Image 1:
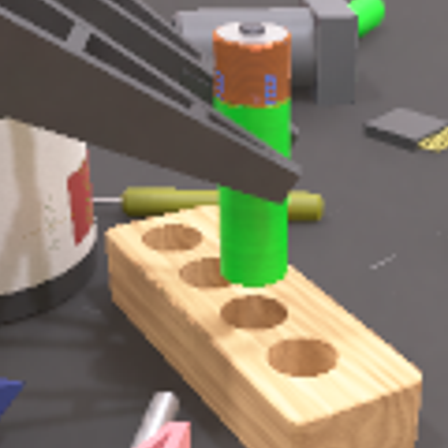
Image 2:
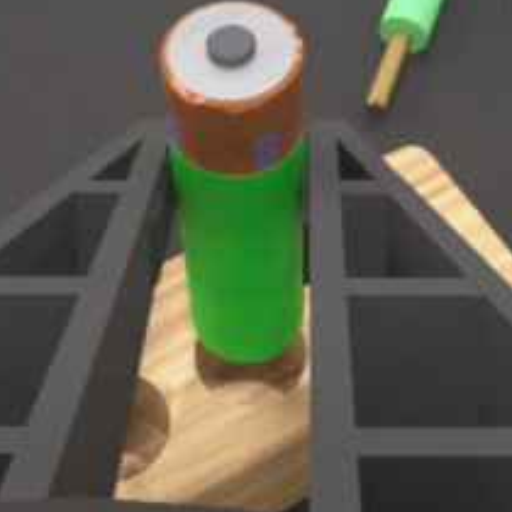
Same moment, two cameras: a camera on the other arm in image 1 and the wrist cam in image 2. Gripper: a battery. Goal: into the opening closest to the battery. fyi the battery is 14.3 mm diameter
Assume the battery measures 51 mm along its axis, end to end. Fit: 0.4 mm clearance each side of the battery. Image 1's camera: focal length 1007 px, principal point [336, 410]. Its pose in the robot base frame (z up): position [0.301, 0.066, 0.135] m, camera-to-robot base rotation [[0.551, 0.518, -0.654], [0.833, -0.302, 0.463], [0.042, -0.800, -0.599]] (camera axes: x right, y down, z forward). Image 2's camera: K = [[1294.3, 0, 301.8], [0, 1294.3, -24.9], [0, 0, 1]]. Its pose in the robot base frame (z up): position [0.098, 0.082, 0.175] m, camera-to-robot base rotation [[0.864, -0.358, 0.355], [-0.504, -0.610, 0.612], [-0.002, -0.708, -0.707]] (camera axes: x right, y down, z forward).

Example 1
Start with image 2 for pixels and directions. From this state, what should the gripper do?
It's lined up and straight, so slide it straight in.
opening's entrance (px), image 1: [254, 312]
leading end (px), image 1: [253, 271]
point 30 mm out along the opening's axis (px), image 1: [253, 185]
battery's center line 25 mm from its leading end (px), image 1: [253, 161]
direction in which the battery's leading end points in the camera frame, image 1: [-0.04, 0.80, 0.60]
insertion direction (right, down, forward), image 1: [-0.04, 0.80, 0.60]
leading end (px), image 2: [248, 312]
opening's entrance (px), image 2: [250, 352]
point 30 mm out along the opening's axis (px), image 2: [242, 223]
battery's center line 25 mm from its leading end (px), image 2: [240, 197]
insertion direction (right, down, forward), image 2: [0.00, 0.71, 0.71]
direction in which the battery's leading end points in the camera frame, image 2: [0.00, 0.71, 0.71]
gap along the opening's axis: 10 mm
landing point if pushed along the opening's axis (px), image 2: [250, 352]
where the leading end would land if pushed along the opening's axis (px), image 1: [254, 312]

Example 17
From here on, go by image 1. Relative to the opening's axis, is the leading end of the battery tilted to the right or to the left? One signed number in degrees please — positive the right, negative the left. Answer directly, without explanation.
0

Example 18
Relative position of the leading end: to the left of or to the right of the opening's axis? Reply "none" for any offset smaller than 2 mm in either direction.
none

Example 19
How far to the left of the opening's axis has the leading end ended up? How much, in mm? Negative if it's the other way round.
0
